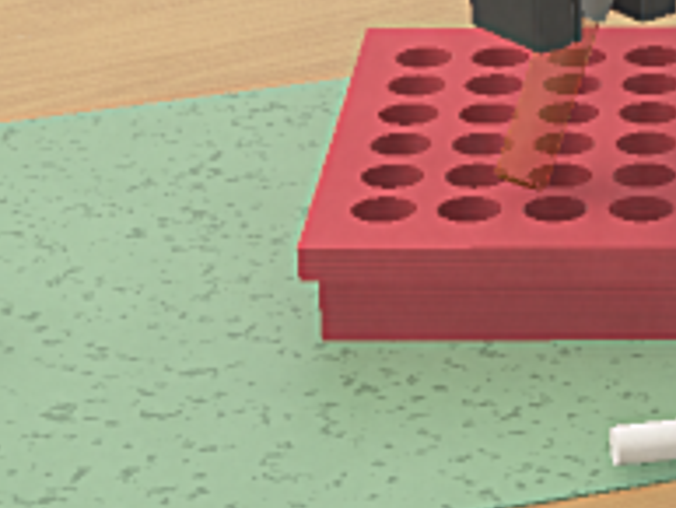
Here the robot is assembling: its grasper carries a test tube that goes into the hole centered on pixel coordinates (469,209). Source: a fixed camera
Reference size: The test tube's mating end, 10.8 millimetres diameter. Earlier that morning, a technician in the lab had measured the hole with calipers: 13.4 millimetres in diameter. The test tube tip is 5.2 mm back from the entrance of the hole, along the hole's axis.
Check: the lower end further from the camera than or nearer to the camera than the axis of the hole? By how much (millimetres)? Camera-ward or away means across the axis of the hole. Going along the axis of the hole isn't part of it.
Further, 1 mm
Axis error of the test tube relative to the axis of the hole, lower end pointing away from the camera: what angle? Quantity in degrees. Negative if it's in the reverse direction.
-14.5
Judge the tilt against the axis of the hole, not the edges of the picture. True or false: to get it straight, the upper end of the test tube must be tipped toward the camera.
True
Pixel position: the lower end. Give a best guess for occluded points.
[519, 182]
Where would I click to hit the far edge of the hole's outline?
[469, 196]
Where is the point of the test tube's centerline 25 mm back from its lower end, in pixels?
[557, 65]
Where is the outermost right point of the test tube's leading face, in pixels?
[542, 189]
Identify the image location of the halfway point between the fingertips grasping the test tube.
[575, 17]
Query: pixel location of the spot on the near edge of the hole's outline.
[469, 222]
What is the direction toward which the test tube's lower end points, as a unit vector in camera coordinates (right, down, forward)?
[-0.31, 0.94, 0.14]
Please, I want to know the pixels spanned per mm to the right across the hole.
4.9
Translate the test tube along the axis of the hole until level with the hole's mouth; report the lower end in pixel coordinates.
[520, 206]
